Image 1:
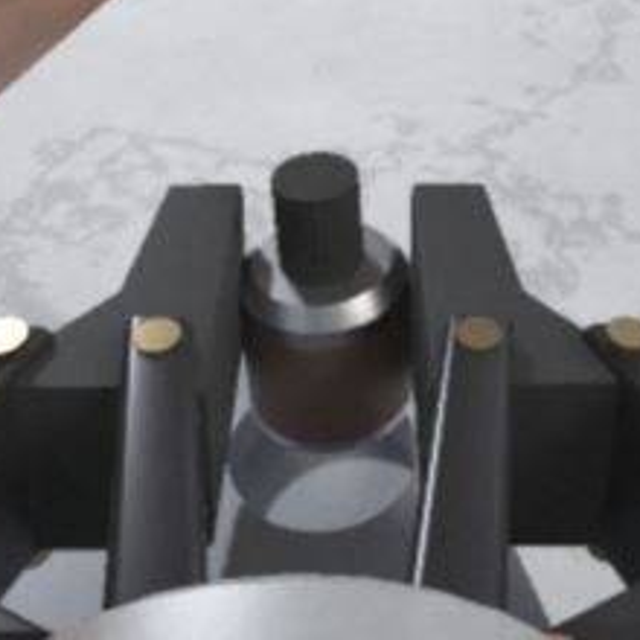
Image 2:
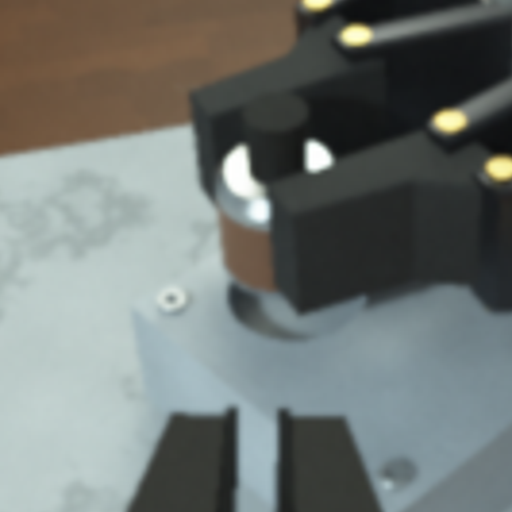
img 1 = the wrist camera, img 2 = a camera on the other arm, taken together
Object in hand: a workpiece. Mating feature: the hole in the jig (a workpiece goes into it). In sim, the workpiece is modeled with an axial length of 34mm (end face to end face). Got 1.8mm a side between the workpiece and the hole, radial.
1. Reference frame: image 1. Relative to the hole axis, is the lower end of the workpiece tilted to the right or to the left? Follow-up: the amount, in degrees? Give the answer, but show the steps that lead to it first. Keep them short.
Lower end at [333, 398]
30 mm back along its center line: [316, 203]
If it were straight, that would be at [325, 202]
The difference has a component of 9.1 px to the left
At about 8.3 px/mm, that's 9.1 / 8.3 = 1.1 mm
Its upper end leans asin(1.1 / 30) = 2° that way, so its lower end points to the right
So: Right, 2°
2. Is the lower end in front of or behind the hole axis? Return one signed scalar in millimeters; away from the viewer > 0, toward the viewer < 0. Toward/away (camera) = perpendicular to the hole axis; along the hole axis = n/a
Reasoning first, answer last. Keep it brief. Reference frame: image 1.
Image 1: lower end at [333, 398], hole at [323, 446]
Image 2: lower end at [282, 263], hole at [296, 291]
Let g be the gap along the axis, d the offset away from image 1's camera, and s the offset to the right in image 1
s ≈ 1.6 mm
In image 1 it looks 5.5 mm out along the axis: 0.69 g + 0.72 d - 0.01 s = 5.5
In image 2 it looks 5.2 mm out along the axis: 0.73 g - 0.32 d + 0.6 s = 5.2
Solving: g = 6.5 mm, d = 1.5 mm
So: 1.5
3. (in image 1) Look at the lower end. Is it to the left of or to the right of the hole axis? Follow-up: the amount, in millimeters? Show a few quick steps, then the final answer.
Lower end at [333, 398], hole at [323, 446]
Gap along the axis ≈ 6.5 mm
Pushed straight in, it lands at [334, 436]
Its miss has a component of 11.9 px to the right
Scale that way ≈ 7.6 px/mm
Offset = 11.9 / 7.6 = 1.6 mm
So: Right, 1.6 mm
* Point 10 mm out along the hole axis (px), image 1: [320, 386]
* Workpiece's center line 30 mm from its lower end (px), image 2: [276, 130]
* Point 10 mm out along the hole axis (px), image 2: [293, 250]
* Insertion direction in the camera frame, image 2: [0.05, 0.86, 0.51]
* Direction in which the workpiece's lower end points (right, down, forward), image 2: [0.04, 0.84, 0.54]
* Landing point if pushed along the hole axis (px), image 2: [284, 289]
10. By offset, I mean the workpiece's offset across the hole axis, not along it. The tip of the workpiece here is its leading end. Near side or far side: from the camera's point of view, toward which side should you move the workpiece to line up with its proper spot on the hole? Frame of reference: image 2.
Near side
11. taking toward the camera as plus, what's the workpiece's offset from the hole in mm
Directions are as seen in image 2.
-0.7 mm
